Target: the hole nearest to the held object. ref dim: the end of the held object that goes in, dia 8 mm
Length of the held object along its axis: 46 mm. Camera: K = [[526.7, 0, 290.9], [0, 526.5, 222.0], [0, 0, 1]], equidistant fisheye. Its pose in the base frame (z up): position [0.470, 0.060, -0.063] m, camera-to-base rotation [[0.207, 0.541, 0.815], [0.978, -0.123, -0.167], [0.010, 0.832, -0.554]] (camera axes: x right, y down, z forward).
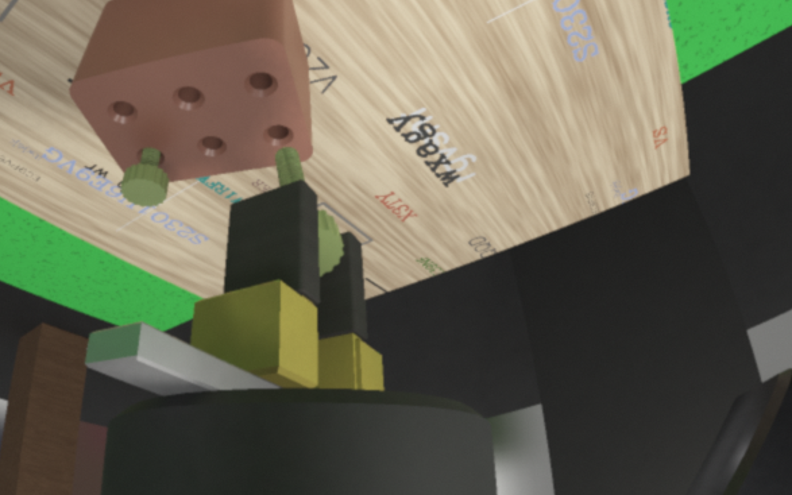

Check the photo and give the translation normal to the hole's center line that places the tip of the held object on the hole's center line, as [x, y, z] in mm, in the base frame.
[-4.9, -8.3, 0.0]
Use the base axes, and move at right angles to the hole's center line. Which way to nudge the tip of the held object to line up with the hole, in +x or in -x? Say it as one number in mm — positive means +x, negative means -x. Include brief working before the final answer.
Move right ≈ -9.2 mm, along [0.24, 0.97, 0.00]
Move away from the camera ≈ -2.7 mm, along [0.97, -0.24, 0.00]
x: -9.2 × 0.24 + -2.7 × 0.97 = -4.8 mm
Answer: -4.8
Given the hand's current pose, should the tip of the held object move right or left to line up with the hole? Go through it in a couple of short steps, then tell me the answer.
Tip at (286, 156), hole at (260, 84)
Gap along the axis ≈ 31.8 mm
Pushed straight in, it lands at (286, 90)
Its miss has a component of 25.5 px right
Scale that way ≈ 2.76 px/mm
Offset = 25.5 / 2.76 = 9.2 mm
Answer: left
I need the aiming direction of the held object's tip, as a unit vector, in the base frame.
[0.23, -0.17, -0.96]
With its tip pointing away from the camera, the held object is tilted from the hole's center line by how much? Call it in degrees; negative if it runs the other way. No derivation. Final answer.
16
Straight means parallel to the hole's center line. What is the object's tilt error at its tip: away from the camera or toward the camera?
The tip is off by 16° away from the camera.
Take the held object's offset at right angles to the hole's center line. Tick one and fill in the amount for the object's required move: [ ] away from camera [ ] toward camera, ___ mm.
Toward camera, 2.7 mm
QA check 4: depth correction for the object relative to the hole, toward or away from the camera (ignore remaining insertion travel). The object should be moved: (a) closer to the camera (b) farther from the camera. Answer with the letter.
a
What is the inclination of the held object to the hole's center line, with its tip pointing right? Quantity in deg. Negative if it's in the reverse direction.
-6
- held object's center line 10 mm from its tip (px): (290, 174)
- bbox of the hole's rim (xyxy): [249, 75, 272, 93]
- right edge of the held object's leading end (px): (298, 155)
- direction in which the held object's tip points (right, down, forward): [-0.12, -0.65, 0.75]
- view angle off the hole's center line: 41 deg
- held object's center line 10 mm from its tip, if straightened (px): (286, 180)
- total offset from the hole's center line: 9.6 mm
